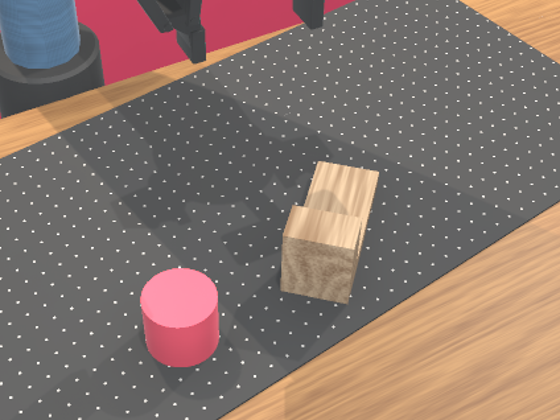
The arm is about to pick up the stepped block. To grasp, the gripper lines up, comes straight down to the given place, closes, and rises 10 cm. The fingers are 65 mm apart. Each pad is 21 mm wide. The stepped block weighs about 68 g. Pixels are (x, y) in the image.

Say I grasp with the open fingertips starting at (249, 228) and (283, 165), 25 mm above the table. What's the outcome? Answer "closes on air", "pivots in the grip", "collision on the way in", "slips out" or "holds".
closes on air
